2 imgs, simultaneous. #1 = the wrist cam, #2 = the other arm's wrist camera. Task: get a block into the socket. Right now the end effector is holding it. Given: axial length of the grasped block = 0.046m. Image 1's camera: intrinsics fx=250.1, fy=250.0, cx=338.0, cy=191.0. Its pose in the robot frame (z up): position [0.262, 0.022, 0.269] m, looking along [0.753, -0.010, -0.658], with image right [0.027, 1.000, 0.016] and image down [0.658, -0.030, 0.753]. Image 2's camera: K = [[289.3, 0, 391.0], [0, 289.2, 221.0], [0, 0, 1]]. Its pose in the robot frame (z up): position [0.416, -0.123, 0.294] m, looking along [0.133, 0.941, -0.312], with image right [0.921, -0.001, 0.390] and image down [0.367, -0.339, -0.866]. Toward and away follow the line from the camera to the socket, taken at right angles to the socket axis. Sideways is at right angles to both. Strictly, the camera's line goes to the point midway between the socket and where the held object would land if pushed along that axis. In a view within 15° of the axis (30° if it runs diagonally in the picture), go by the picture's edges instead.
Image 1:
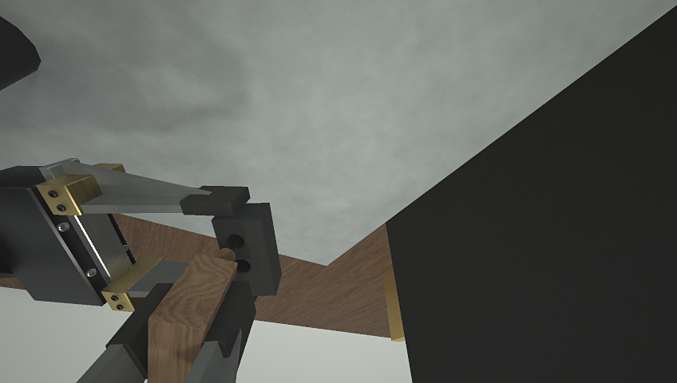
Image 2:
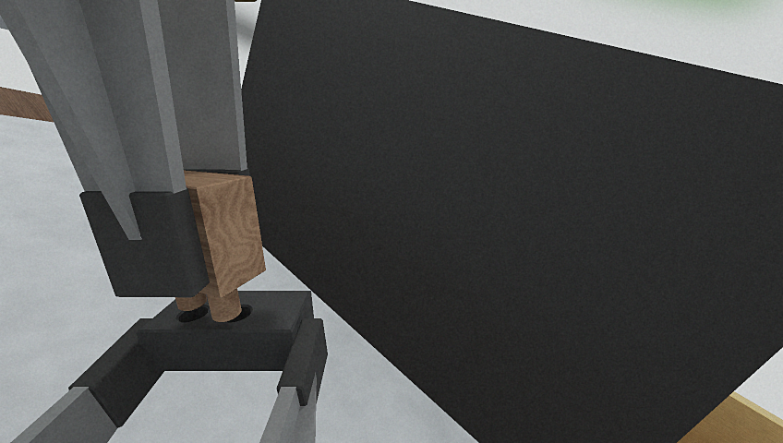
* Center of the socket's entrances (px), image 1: x=238, y=254
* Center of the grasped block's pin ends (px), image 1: x=225, y=266
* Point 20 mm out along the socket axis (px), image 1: x=223, y=283
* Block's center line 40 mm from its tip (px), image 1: x=183, y=342
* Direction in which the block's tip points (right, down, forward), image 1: [-0.02, -0.44, 0.90]
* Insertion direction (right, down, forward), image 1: [0.00, -0.44, 0.90]
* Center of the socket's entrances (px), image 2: x=215, y=312
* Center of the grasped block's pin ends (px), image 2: x=209, y=309
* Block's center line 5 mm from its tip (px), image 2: x=206, y=297
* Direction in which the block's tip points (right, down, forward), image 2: [0.00, 0.94, 0.33]
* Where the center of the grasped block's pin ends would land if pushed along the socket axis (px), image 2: x=213, y=322
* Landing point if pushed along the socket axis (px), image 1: x=229, y=258
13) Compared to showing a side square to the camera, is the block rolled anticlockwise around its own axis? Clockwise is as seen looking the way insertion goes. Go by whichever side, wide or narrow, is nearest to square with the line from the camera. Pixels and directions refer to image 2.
Yes
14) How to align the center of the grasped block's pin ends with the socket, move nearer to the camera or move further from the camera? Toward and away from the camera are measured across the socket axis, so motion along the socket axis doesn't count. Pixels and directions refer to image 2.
Further
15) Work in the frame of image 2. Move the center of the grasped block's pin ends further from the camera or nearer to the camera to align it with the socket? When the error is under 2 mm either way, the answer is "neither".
Further
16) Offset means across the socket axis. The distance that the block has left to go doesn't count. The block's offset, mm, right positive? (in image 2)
-1 mm
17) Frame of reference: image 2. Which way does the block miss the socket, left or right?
left
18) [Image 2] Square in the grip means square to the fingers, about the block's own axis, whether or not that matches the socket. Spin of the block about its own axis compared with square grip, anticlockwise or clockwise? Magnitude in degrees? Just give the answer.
Clockwise, 21 deg
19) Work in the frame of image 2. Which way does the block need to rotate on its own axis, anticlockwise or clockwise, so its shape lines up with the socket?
Anticlockwise
